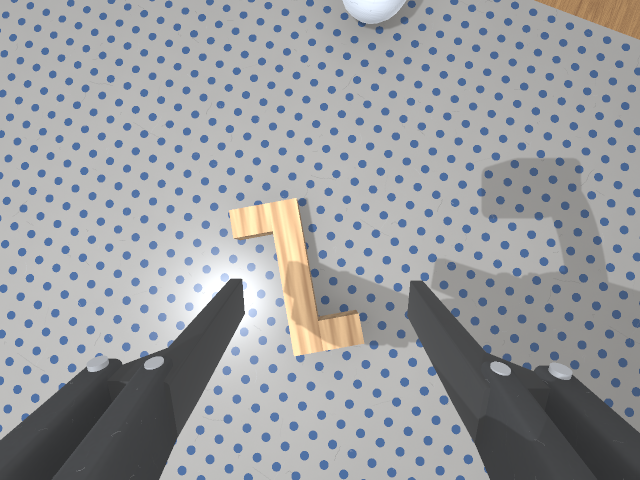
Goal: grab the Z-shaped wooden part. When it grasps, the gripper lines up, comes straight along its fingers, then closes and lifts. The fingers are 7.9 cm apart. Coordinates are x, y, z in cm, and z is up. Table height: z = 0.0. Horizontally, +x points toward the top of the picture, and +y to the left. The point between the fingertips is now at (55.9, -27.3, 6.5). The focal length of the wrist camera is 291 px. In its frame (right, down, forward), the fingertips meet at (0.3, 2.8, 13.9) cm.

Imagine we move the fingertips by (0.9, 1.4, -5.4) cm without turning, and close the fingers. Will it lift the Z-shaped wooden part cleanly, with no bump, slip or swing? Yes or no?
Yes
